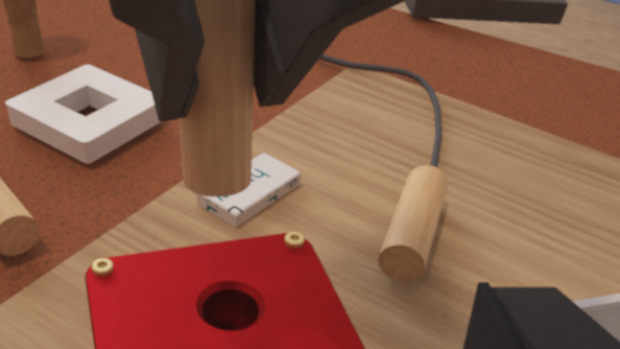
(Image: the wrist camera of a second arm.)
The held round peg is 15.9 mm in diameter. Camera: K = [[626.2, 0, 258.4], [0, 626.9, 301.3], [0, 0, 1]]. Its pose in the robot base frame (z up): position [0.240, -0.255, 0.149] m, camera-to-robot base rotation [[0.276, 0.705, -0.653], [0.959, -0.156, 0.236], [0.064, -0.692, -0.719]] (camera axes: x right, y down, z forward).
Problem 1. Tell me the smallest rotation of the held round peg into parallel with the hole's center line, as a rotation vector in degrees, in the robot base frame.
[-1, 6, 0]
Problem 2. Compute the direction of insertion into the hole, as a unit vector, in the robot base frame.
[0.00, 0.00, -1.00]
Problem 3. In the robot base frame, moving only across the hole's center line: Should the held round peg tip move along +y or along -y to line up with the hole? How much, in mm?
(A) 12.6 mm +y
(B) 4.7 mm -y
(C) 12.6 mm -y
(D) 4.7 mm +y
D
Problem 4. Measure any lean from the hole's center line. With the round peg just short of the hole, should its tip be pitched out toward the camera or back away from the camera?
Back away from the camera
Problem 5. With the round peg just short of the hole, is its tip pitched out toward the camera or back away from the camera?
Out toward the camera
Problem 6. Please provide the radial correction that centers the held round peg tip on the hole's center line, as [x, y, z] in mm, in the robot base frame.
[0.0, 4.7, 0.0]
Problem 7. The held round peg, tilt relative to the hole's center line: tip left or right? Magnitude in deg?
right, 2.2°
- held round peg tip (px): (217, 179)
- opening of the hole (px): (230, 304)
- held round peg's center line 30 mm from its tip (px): (214, 47)
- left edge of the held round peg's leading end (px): (183, 178)
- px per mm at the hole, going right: 3.5
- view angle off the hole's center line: 43.5°
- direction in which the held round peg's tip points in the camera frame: [-0.02, 0.76, 0.65]
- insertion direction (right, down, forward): [-0.06, 0.69, 0.72]
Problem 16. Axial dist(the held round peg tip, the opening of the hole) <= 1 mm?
no
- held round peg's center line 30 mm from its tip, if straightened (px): (220, 53)
